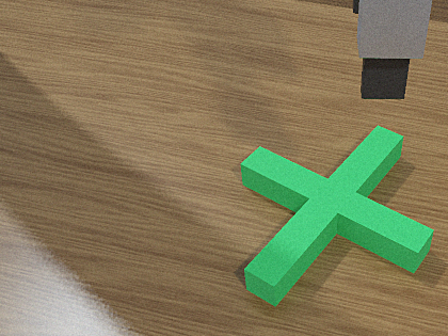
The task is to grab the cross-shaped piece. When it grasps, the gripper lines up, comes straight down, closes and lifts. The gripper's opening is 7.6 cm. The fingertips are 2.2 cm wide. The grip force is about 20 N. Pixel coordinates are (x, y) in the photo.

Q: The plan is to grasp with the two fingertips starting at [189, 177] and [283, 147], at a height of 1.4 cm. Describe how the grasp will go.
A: It slips out as the fingers close.
